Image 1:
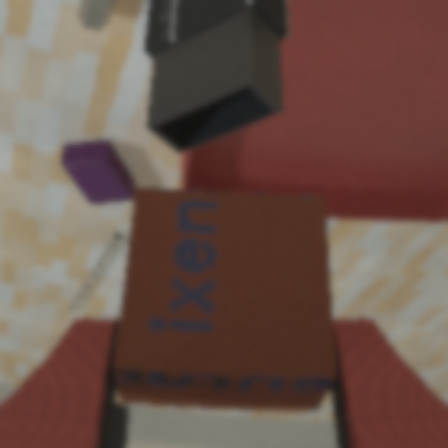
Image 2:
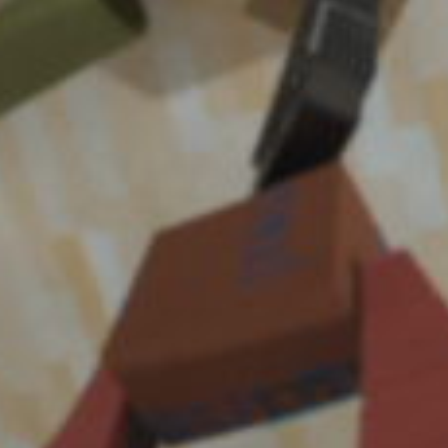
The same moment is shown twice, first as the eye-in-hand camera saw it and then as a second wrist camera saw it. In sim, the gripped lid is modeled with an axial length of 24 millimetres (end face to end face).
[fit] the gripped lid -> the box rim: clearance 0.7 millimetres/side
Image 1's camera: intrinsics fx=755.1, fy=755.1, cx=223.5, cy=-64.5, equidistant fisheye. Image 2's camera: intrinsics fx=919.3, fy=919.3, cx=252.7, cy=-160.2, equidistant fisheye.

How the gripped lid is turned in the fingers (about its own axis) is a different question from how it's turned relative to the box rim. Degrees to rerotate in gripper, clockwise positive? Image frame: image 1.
-3.3°
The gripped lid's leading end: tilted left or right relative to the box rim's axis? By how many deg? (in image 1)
0.9° right
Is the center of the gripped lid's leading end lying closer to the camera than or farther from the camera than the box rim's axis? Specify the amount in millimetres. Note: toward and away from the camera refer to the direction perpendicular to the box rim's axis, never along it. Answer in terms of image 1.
0.4 mm closer
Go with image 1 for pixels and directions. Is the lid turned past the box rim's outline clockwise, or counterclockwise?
clockwise
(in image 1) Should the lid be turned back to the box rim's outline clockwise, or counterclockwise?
counterclockwise
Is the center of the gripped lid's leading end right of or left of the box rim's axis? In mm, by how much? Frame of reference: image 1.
2.1 mm right
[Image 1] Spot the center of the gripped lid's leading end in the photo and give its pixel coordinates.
[227, 217]
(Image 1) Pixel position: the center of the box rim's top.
[213, 120]
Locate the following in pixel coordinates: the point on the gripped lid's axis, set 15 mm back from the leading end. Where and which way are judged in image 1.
[224, 323]
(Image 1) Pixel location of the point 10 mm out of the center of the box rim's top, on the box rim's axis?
[212, 179]
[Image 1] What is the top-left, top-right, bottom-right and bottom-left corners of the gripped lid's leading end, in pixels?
[135, 184], [325, 194], [310, 245], [138, 236]
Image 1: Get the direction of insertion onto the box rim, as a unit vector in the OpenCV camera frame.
[0.01, -0.62, 0.79]
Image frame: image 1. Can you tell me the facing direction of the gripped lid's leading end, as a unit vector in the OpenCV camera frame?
[0.03, -0.60, 0.80]
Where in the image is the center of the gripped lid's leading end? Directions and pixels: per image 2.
[271, 240]
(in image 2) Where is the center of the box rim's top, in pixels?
[301, 168]
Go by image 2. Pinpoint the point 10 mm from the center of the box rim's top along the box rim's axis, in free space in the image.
[292, 205]
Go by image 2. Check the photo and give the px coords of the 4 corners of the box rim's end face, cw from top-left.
[304, 95], [362, 121], [297, 236], [242, 211]
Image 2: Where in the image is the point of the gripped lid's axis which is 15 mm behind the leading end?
[255, 318]
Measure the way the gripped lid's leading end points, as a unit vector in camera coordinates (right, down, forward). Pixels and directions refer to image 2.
[0.12, -0.11, 0.99]
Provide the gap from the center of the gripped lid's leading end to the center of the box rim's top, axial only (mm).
16.2
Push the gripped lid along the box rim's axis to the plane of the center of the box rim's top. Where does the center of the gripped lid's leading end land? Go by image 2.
[287, 177]
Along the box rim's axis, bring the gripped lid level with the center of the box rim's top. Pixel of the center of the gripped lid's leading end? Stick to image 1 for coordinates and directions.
[228, 119]
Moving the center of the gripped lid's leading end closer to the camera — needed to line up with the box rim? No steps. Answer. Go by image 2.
Yes
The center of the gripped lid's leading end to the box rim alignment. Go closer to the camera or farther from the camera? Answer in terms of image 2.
Closer
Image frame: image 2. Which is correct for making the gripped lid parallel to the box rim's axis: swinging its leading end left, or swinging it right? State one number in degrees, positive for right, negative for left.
+1.6
